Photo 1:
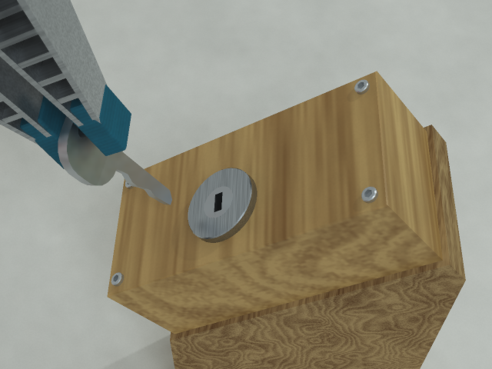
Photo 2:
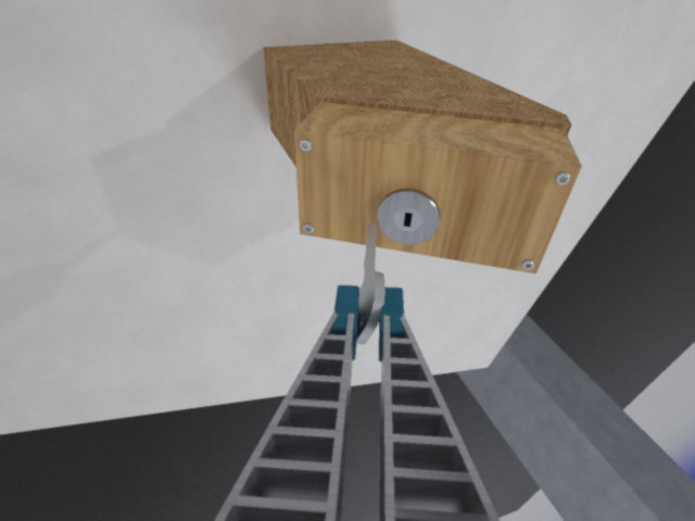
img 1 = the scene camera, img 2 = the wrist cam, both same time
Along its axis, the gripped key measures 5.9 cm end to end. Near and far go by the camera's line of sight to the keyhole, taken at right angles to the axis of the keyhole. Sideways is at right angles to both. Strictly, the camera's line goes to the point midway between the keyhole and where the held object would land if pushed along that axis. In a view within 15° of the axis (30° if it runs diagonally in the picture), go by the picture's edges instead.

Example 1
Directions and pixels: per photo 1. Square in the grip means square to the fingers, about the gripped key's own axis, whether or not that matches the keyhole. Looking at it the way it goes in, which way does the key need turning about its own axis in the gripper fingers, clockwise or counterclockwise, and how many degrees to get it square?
19° counterclockwise
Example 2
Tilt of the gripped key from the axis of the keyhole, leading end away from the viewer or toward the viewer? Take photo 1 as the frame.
Away
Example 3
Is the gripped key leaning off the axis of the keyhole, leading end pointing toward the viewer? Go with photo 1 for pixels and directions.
No
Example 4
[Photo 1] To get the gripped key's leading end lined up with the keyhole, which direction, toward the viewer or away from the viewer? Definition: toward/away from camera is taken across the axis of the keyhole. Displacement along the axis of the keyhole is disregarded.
Toward
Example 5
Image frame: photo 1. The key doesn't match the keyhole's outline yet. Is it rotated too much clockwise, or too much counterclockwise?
It's rotated too much clockwise.
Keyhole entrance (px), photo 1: [218, 202]
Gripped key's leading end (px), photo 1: [168, 202]
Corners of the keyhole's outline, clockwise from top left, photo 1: [215, 194], [222, 191], [221, 209], [214, 212]
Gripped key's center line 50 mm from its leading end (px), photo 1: [85, 136]
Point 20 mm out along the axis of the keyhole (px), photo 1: [183, 175]
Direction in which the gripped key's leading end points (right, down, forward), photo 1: [0.44, 0.42, 0.79]
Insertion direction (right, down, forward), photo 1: [0.58, 0.48, 0.66]
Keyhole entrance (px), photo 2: [407, 219]
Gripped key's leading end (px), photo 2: [371, 225]
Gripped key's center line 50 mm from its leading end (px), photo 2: [366, 315]
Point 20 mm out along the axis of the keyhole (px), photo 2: [402, 244]
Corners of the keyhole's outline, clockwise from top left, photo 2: [405, 212], [412, 213], [410, 227], [403, 226]
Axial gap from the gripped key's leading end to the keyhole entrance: 9 mm
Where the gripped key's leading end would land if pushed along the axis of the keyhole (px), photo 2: [375, 214]
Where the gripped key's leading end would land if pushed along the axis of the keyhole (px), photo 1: [185, 214]
